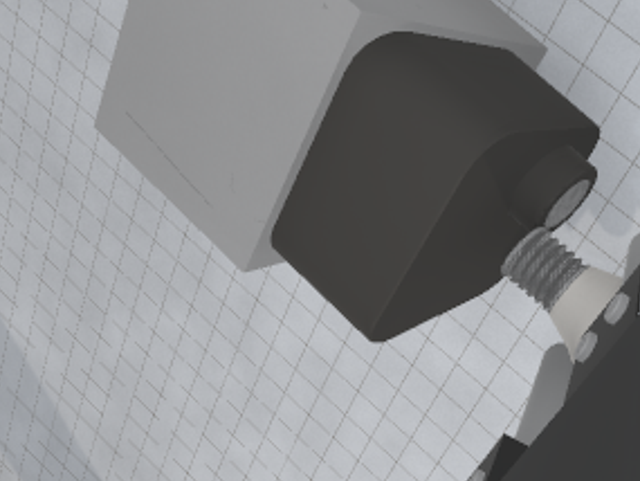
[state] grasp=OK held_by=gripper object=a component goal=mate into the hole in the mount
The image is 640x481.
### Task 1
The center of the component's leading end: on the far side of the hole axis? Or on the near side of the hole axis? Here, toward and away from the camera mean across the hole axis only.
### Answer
near side
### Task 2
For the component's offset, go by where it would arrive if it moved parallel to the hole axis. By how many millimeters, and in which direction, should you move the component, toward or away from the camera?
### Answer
5.6 mm away from the camera
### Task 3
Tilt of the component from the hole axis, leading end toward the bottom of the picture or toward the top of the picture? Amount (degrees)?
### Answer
down, 1 deg
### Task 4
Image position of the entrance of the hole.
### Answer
(567, 204)
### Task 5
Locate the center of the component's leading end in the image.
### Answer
(522, 249)
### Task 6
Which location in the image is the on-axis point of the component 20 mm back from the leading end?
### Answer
(592, 308)
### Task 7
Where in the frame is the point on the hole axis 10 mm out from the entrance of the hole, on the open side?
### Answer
(599, 232)
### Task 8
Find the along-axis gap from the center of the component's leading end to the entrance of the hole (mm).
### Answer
1.1 mm
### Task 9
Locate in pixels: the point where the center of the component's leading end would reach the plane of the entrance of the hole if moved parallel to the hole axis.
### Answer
(519, 246)
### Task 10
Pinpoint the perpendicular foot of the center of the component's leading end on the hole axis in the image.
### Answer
(570, 207)
